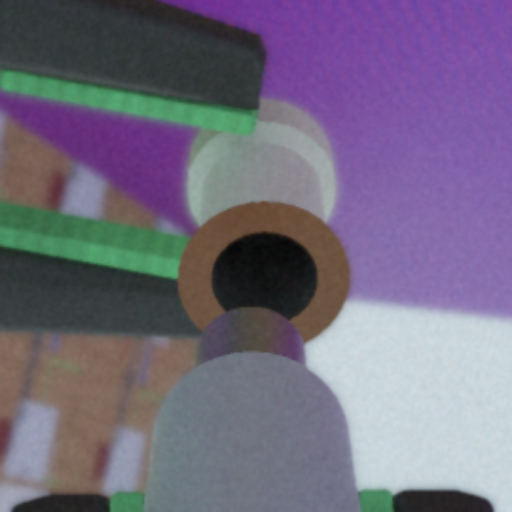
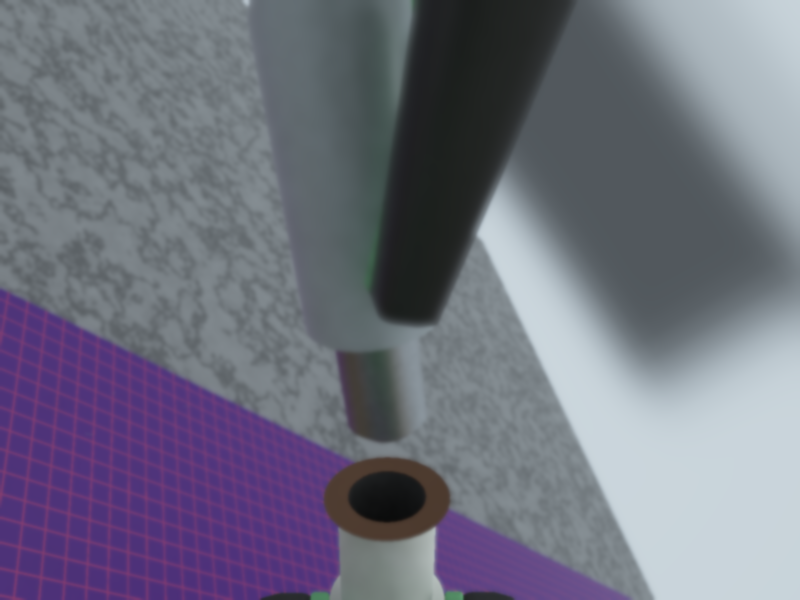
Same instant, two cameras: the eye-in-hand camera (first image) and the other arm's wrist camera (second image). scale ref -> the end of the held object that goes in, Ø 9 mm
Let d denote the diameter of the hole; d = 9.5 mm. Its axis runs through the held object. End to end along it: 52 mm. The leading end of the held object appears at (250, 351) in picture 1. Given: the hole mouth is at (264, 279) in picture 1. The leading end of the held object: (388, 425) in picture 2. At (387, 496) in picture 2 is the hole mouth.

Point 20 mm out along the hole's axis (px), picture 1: (268, 420)
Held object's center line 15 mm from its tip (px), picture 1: (251, 451)
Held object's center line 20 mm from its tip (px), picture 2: (365, 264)
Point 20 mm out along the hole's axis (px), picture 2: (387, 351)
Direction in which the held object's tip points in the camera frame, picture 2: [0.11, 0.89, 0.44]
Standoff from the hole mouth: 11 mm
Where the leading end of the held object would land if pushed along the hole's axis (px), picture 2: (388, 503)
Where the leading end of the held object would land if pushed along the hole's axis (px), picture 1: (249, 278)

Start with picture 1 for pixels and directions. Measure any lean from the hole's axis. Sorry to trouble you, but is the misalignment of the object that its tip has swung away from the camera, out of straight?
Yes

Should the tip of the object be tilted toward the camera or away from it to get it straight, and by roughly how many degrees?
Toward the camera, 7°

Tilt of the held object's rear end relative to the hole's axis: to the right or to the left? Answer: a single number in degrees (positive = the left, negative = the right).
0
